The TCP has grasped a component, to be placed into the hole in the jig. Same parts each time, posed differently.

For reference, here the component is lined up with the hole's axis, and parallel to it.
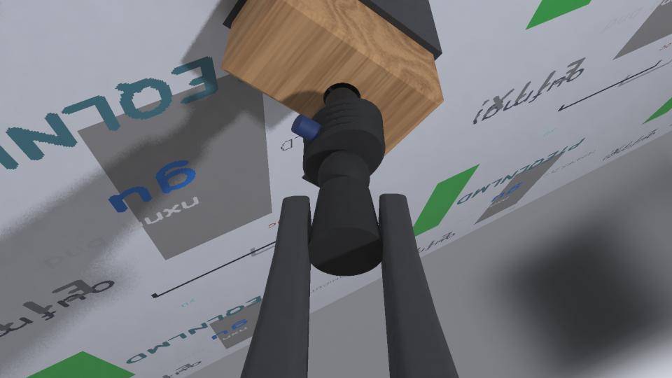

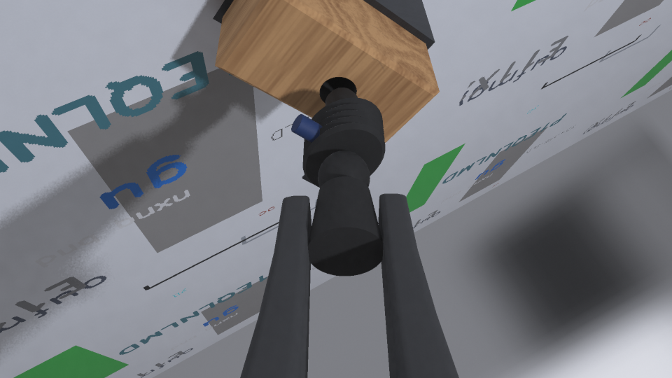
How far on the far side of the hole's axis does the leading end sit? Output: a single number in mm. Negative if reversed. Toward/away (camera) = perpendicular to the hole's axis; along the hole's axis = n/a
1.6
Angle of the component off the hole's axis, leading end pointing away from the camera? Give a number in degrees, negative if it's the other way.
2.4
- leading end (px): (342, 98)
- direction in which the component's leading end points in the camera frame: [-0.01, -0.71, 0.70]
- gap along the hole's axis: 0.9 mm

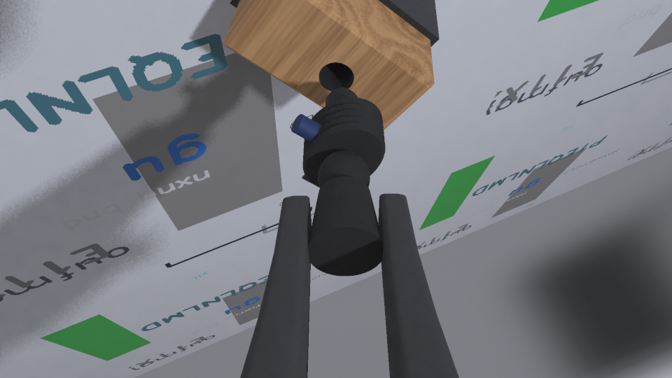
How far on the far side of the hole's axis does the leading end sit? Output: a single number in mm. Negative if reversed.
-1.1
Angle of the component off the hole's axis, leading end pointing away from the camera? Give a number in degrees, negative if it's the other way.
1.4
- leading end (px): (342, 98)
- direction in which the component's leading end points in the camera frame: [-0.01, -0.71, 0.70]
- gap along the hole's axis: 11.1 mm

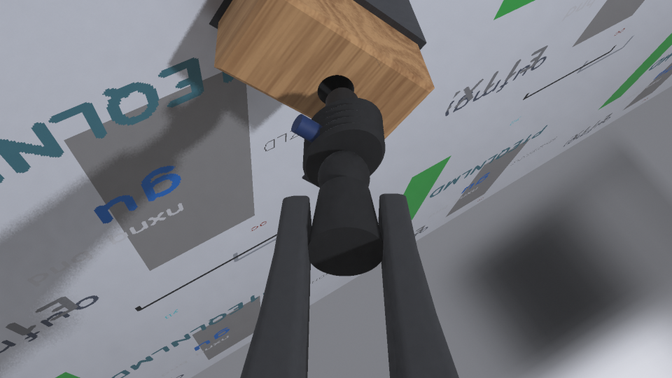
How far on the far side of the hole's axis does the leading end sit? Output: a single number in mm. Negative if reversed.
0.7
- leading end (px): (342, 98)
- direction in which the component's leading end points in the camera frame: [-0.01, -0.71, 0.70]
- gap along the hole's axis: 3.2 mm

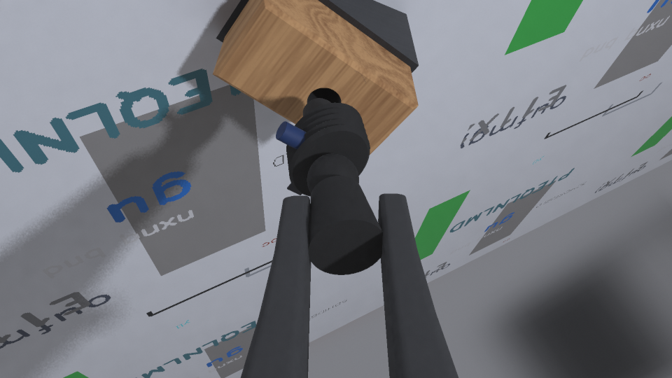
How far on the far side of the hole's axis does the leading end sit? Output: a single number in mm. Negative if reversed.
-4.6
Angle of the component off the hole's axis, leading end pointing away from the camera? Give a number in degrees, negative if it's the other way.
0.9
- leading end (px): (318, 109)
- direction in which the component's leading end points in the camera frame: [-0.13, -0.64, 0.75]
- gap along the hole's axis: 11.1 mm

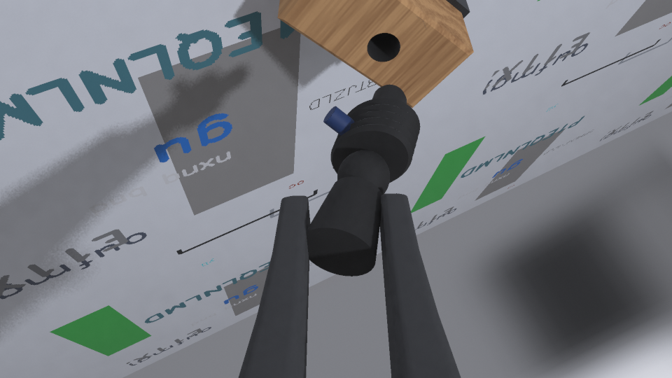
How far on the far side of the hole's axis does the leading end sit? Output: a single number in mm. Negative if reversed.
-2.8
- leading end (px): (391, 95)
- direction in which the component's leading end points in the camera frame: [0.27, -0.72, 0.64]
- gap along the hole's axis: 28.3 mm
